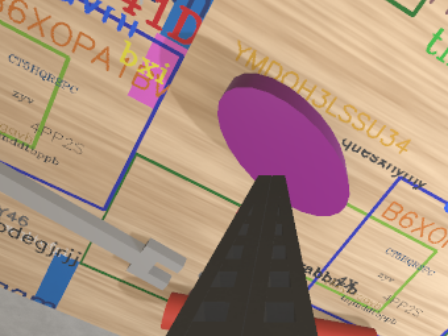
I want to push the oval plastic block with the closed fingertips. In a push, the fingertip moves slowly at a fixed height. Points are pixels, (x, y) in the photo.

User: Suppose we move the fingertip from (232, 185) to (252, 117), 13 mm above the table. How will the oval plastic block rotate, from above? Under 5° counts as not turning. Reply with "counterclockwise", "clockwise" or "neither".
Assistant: clockwise
